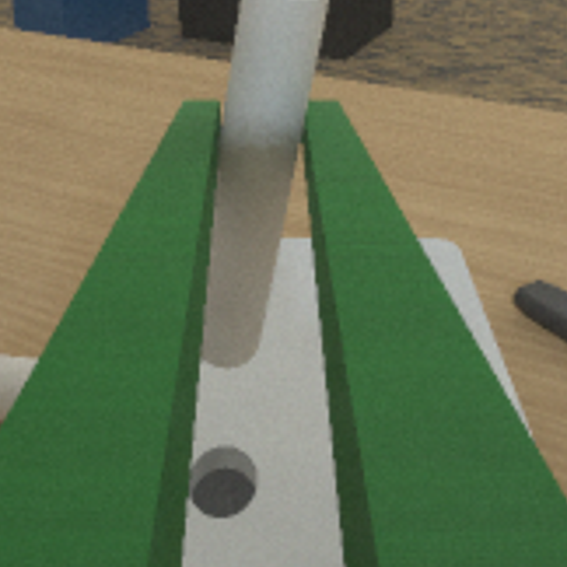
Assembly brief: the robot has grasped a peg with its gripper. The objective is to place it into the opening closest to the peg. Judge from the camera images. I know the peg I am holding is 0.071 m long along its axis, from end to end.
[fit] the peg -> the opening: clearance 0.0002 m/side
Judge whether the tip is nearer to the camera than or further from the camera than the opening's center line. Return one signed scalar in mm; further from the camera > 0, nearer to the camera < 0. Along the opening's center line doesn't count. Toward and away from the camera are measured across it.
-0.1

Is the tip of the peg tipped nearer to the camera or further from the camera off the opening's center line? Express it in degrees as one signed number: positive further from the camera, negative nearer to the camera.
6

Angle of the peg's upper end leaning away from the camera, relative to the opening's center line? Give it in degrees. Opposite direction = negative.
-6

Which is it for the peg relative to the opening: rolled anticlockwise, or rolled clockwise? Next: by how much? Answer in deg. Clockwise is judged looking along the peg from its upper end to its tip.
anticlockwise, 1 deg

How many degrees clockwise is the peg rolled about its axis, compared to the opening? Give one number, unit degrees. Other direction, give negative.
-1

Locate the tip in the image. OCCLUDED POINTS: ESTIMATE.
(224, 332)

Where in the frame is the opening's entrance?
(223, 480)

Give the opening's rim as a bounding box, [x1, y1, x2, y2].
[188, 446, 257, 517]

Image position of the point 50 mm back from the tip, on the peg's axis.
(267, 96)

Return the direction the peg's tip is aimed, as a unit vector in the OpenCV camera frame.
[-0.16, 0.90, 0.41]

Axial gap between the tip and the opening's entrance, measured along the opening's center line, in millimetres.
35.1 mm

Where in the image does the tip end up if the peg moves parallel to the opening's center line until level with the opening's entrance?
(228, 480)

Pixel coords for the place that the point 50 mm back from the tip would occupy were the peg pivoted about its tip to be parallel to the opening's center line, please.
(219, 83)
